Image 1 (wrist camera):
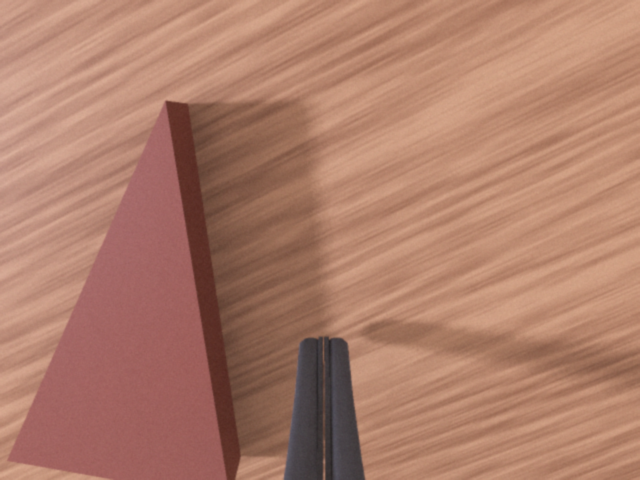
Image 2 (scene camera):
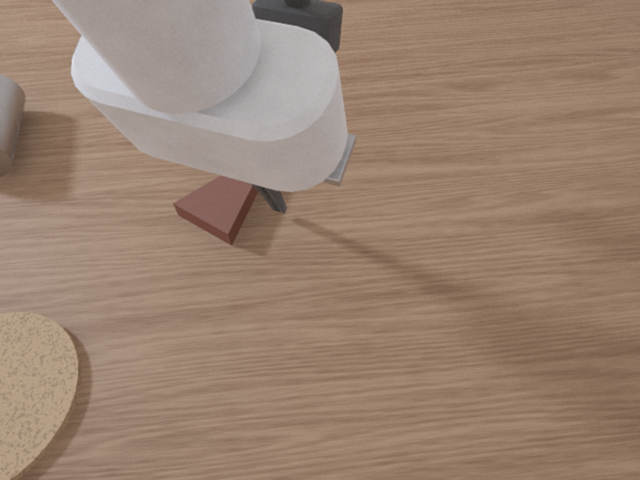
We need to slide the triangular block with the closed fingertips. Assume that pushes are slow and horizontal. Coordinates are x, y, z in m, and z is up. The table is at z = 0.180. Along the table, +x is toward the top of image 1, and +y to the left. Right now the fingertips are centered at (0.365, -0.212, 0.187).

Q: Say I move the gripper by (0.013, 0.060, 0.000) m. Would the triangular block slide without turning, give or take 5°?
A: No.

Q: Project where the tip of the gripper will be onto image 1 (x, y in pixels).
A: (12, 281)

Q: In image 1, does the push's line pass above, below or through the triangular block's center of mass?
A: Above it
